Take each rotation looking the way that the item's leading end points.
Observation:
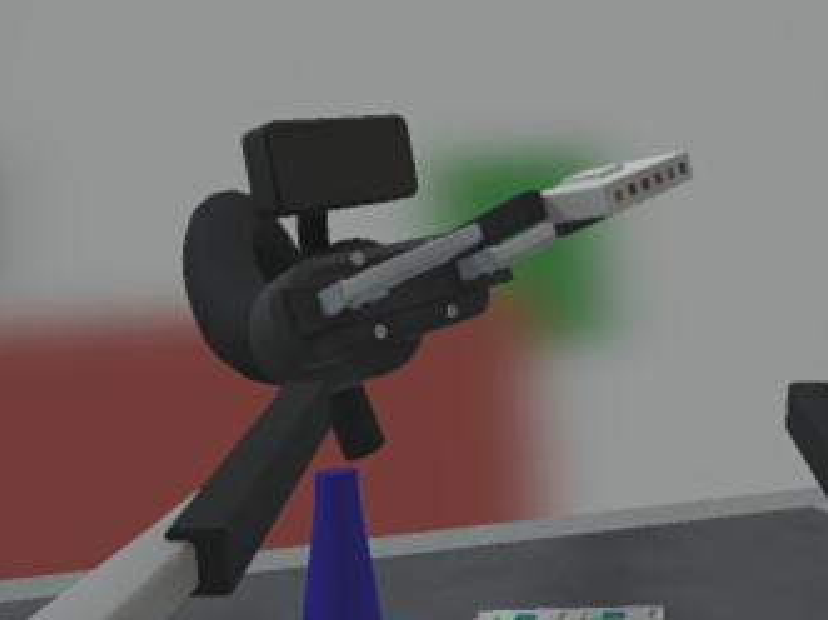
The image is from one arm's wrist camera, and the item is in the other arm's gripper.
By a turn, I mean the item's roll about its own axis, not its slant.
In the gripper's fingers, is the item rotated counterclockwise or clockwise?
clockwise
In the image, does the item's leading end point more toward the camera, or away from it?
toward
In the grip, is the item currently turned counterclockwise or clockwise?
clockwise
